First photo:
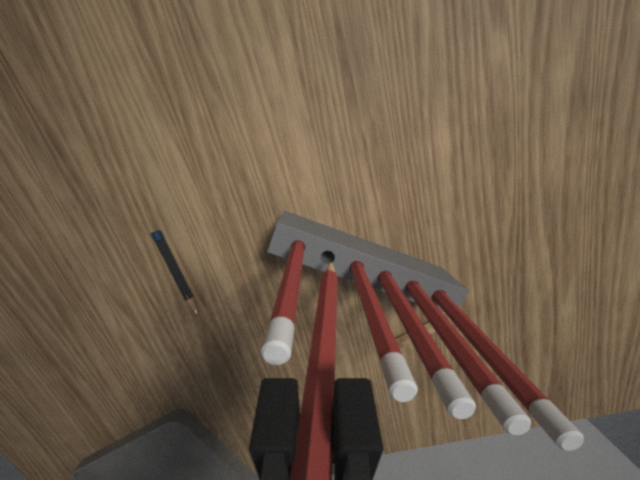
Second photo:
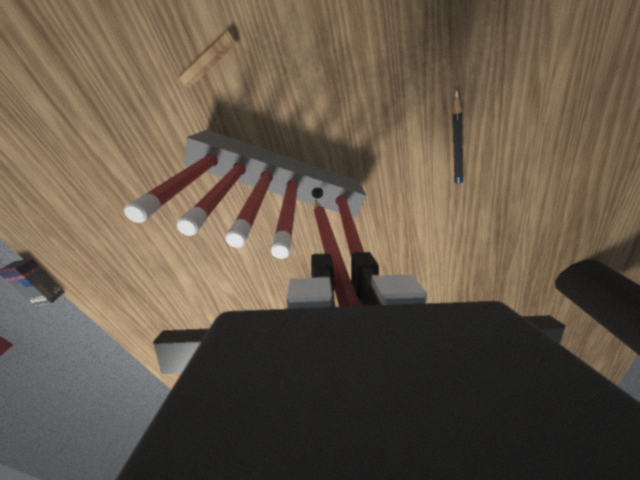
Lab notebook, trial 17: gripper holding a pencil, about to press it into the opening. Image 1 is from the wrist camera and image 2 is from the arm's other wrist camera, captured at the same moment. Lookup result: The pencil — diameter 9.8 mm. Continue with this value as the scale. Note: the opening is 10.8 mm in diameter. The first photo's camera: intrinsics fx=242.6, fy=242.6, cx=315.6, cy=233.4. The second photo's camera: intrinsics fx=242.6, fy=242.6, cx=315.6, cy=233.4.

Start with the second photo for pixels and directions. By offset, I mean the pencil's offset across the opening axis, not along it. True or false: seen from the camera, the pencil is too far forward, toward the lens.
False
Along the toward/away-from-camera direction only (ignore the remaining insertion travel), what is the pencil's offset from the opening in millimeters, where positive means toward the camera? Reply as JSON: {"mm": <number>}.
{"mm": -1.8}
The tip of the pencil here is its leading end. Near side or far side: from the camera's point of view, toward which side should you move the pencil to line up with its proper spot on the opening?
Near side
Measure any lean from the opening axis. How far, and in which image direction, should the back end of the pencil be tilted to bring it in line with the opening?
5° to the left
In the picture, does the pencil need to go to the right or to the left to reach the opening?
It needs to go to the right.
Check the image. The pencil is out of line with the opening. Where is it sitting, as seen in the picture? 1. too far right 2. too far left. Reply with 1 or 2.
2
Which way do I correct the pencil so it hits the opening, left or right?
right
